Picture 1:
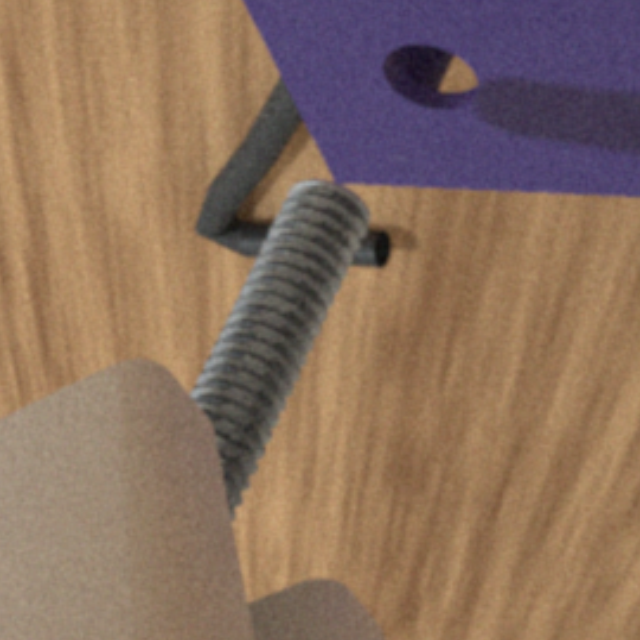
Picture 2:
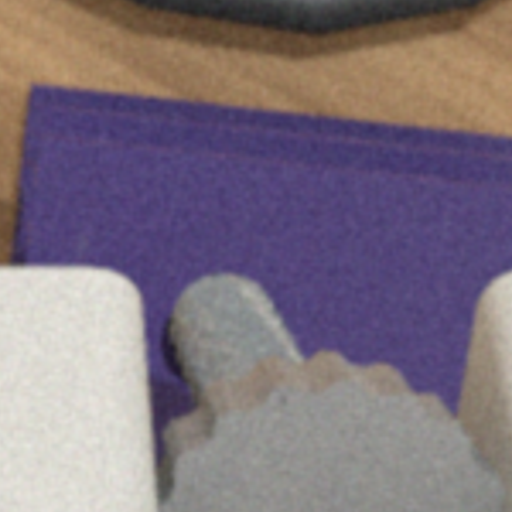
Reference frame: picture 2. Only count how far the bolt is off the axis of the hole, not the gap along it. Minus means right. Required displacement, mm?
-0.7 mm

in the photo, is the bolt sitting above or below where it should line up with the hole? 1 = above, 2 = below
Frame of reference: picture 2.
1
